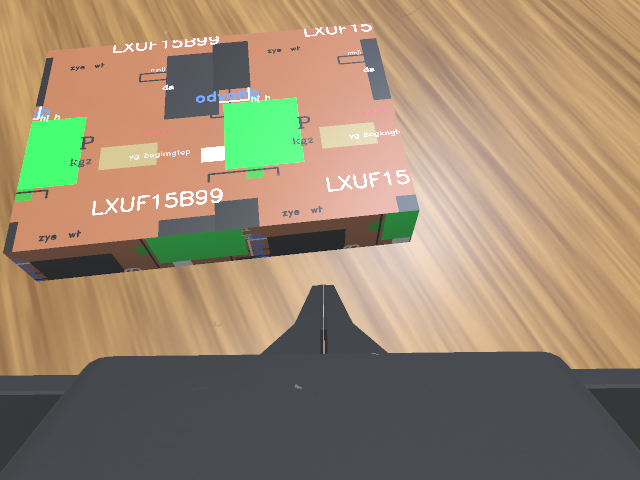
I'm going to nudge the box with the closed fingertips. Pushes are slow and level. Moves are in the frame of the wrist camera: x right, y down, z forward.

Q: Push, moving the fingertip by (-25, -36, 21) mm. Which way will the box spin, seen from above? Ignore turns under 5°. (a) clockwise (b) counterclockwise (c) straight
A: c

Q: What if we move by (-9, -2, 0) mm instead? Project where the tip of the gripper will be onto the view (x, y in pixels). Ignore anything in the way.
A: (293, 293)
